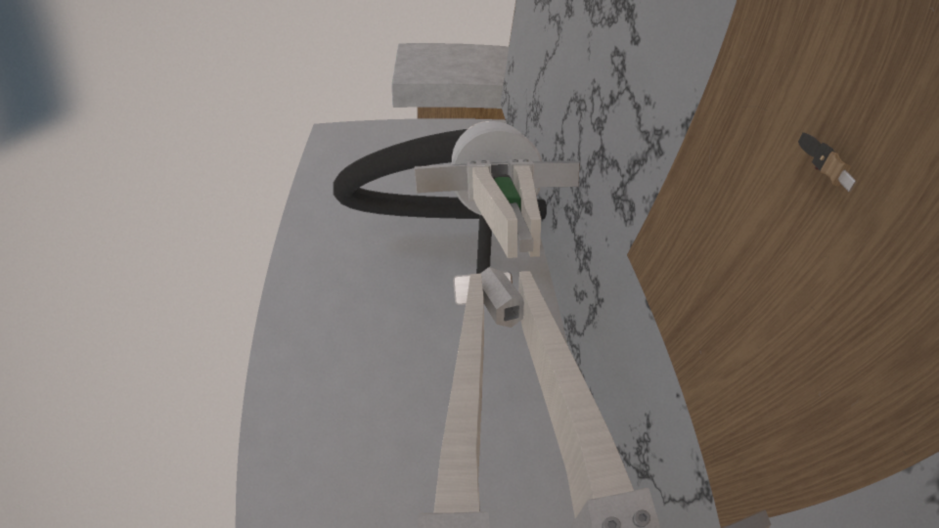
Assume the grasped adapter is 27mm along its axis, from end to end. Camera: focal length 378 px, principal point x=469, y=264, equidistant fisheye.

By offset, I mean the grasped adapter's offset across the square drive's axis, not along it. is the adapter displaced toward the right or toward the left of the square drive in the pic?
toward the left
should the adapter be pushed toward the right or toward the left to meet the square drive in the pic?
toward the right
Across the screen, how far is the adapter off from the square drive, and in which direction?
20.9 mm to the left
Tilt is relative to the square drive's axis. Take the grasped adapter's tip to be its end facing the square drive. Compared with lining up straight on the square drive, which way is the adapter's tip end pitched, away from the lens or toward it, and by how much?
Toward the lens, 6°
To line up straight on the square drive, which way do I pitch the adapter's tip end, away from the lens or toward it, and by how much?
Away from the lens, 6°
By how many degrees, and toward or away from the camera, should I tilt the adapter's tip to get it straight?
6 degrees, away from the camera.
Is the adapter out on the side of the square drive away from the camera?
Yes
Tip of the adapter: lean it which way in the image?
Right
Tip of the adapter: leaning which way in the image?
Left
